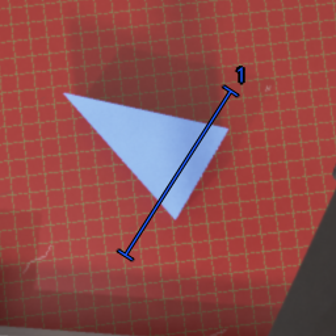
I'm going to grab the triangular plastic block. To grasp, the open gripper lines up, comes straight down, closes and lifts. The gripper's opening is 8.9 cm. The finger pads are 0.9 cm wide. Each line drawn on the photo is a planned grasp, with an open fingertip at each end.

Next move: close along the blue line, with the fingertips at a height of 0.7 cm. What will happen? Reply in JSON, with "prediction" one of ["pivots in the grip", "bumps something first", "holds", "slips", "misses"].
{"prediction": "holds"}
